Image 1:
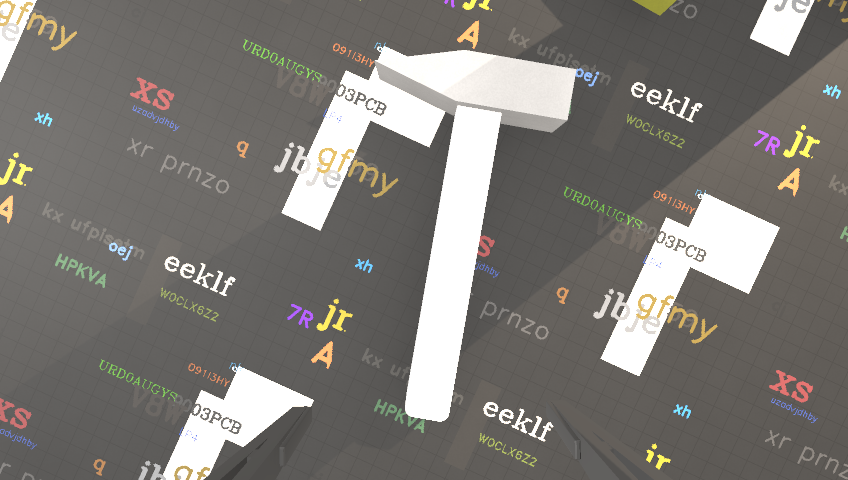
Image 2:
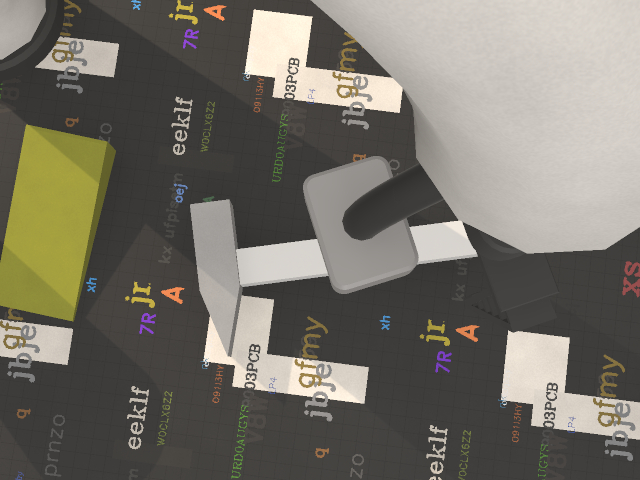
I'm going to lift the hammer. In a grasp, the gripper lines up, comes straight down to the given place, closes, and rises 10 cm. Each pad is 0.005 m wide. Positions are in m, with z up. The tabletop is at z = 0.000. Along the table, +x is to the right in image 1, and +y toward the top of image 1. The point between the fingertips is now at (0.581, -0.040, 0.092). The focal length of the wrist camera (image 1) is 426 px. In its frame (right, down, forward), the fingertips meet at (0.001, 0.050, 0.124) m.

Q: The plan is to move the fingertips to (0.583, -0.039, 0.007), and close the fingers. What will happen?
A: It swings in the fingers, since they grip too far from its center of mass.
